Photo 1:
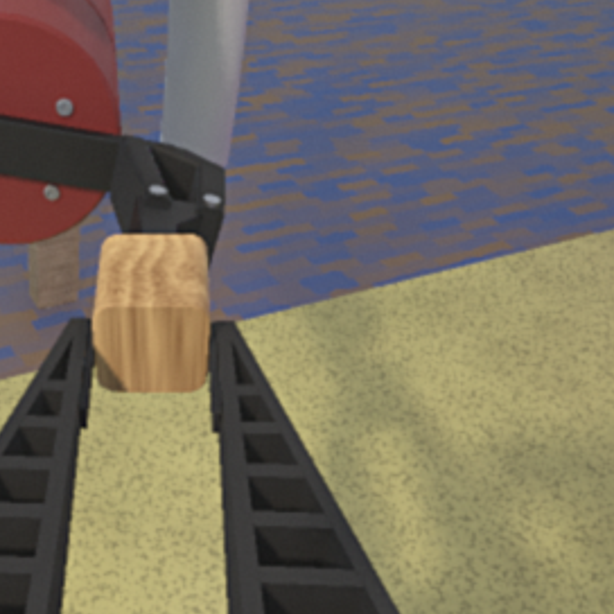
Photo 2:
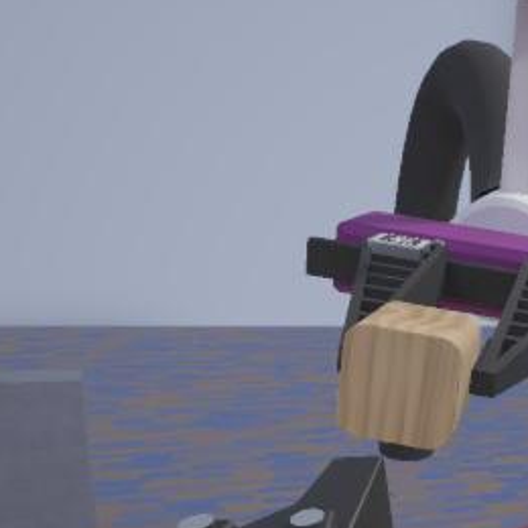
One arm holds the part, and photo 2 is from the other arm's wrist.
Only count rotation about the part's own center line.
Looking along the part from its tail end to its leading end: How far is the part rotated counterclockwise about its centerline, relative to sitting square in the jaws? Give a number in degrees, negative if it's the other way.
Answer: 1
